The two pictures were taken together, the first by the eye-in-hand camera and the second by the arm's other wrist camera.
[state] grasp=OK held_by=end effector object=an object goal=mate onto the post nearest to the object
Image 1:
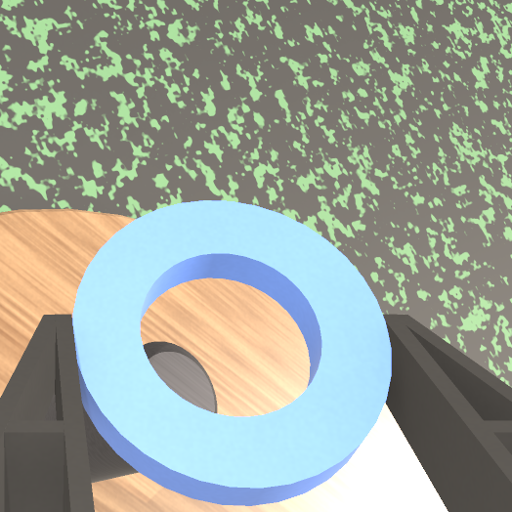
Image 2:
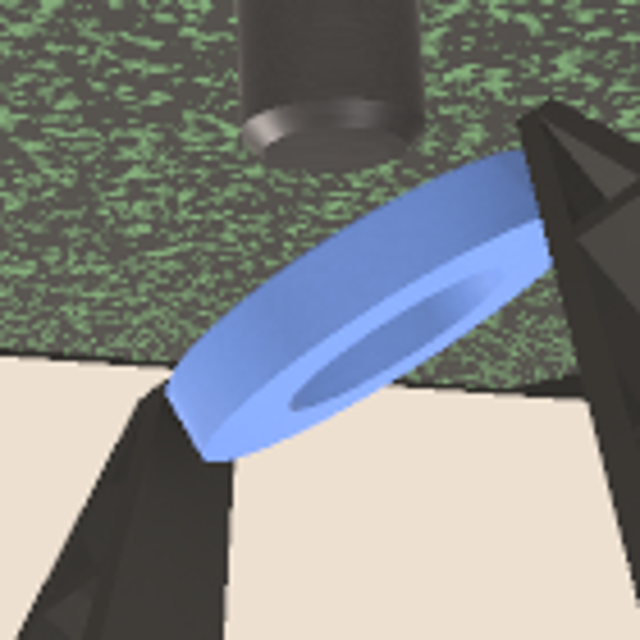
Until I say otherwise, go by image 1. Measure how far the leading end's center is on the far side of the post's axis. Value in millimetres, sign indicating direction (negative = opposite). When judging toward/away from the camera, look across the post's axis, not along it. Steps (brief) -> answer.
Image 1: leading end at [222, 353], post at [176, 398]
Image 2: leading end at [359, 278], post at [334, 151]
Let g be the gap along the axis, d the offset away from image 1's camera, and s the offset downward in image 1
s ≈ -3.9 mm
In image 1 it looks 8.1 mm out along the axis: 0.6 g + 0.8 d + 0.02 s = 8.1
In image 2 it looks 12.3 mm out along the axis: 0.95 g + 0.23 d - 0.22 s = 12.3
Solving: g = 11.7 mm, d = 1.5 mm
So: 1.5
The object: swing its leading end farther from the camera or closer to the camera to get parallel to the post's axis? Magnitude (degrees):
21° closer
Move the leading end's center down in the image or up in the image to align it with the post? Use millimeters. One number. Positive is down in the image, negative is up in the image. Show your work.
Leading end at [222, 353], post at [176, 398]
Gap along the axis ≈ 11.7 mm
Pushed straight on, it lands at [174, 370]
Its miss has a component of 27.0 px up in the image
Scale that way ≈ 6.97 px/mm
Offset = 27.0 / 6.97 = 3.9 mm
So: 3.9
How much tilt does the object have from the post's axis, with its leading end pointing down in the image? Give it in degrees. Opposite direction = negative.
20
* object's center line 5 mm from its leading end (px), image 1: [227, 337]
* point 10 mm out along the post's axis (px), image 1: [216, 385]
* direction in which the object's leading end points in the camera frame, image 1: [0.00, 0.61, 0.79]
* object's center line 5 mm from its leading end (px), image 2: [387, 322]
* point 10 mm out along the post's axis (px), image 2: [339, 252]
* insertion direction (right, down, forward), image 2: [-0.04, -0.95, 0.29]
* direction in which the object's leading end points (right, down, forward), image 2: [-0.52, -0.81, 0.27]
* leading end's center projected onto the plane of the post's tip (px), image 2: [354, 162]
